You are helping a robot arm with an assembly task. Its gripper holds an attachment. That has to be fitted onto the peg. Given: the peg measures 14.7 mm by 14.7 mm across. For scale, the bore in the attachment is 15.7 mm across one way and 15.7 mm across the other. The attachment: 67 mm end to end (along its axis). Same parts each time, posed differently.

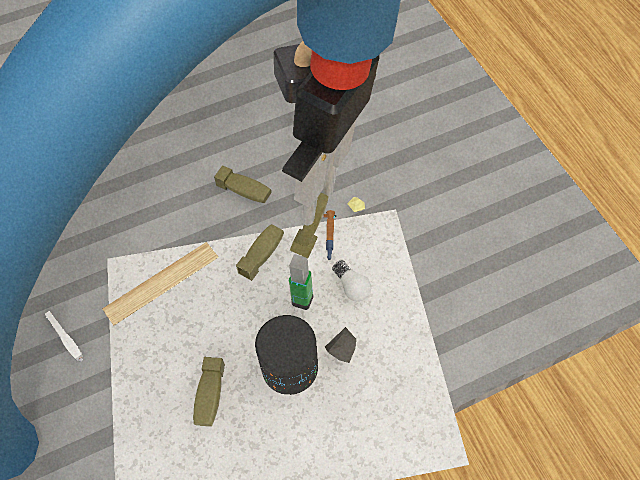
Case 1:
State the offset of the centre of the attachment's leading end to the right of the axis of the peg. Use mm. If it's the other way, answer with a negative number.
4.7

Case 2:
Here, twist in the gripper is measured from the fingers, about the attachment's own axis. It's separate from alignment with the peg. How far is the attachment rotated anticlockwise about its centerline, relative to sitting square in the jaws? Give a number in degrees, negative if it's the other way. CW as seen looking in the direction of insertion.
9
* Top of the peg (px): [298, 262]
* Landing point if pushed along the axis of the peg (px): [302, 258]
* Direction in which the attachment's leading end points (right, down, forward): [-0.28, 0.66, 0.70]

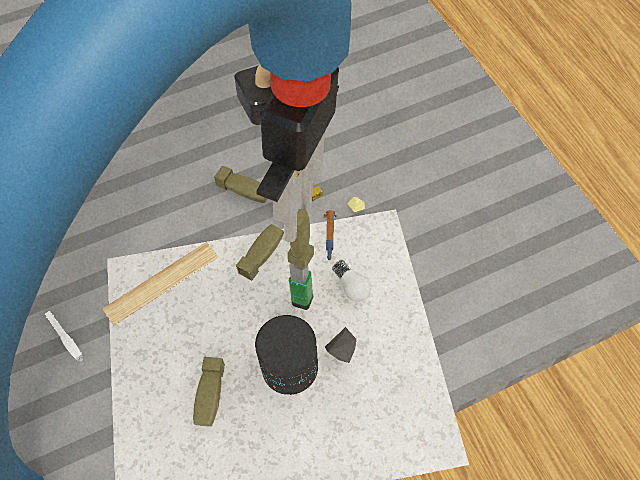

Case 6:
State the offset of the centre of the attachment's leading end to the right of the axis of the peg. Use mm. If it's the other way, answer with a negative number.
2.8

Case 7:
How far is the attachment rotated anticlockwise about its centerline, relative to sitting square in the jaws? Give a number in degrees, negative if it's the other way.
-3
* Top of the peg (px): [298, 262]
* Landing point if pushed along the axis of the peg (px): [301, 262]
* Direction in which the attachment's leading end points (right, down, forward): [0.00, 0.57, 0.82]

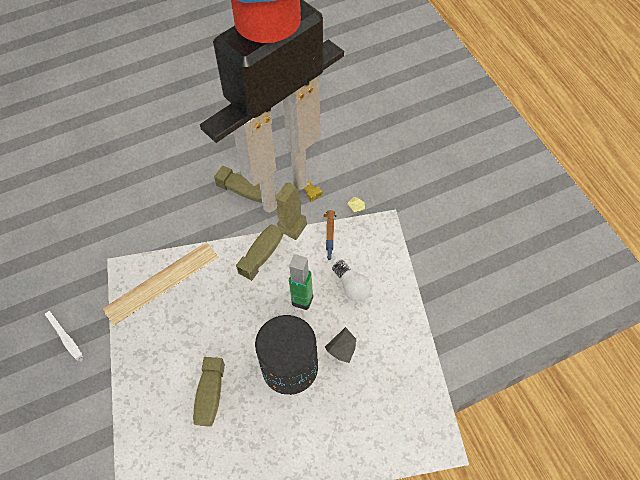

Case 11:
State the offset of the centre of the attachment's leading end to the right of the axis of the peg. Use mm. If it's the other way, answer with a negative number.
-1.6

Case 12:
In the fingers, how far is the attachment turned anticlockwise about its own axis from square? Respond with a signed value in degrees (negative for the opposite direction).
16
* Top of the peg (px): [298, 262]
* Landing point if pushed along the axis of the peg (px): [296, 262]
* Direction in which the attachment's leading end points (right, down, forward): [0.05, 0.42, 0.91]
